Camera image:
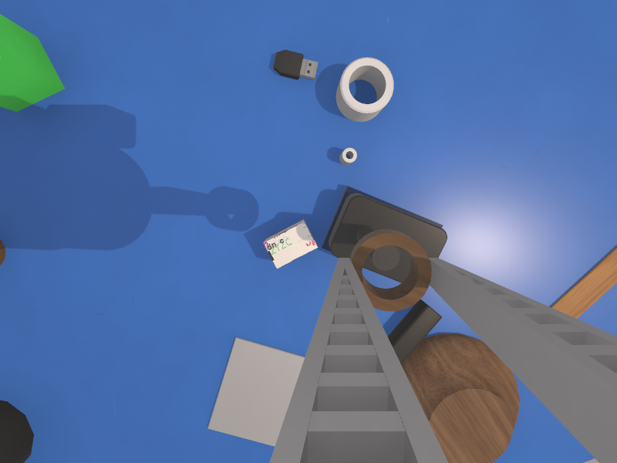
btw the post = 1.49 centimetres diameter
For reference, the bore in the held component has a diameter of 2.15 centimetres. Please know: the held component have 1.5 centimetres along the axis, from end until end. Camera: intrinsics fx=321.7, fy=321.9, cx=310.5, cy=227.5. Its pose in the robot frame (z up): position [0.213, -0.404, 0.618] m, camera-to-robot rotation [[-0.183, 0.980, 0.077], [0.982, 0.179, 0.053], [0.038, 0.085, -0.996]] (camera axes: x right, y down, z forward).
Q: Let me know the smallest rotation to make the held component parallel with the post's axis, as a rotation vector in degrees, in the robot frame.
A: [-7, 3, 1]
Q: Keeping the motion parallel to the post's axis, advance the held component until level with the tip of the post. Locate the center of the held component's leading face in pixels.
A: [371, 246]
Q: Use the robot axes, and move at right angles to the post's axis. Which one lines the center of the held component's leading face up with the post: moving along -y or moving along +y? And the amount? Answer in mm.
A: 9.0 mm +y
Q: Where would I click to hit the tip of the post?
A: [385, 257]
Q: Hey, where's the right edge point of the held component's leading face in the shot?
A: [422, 265]
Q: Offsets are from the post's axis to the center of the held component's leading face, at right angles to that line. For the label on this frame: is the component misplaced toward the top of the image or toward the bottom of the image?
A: Top
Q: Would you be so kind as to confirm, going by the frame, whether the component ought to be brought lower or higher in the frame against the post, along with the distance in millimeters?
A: Lower, 6.1 mm
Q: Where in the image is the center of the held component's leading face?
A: [385, 264]
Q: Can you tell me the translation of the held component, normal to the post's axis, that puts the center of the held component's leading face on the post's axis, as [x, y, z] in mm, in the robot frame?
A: [4.5, 9.0, -0.3]
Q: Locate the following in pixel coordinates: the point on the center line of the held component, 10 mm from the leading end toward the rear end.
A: [388, 269]
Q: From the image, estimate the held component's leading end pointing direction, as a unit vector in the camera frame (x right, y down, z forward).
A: [0.12, -0.10, 0.99]
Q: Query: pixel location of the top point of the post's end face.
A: [386, 244]
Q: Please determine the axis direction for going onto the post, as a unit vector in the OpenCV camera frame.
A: [0.00, -0.18, 0.98]
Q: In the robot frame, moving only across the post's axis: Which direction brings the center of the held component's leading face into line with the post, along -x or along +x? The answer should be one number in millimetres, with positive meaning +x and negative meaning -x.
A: 4.5
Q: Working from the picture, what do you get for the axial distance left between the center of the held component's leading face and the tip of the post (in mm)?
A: 33.0
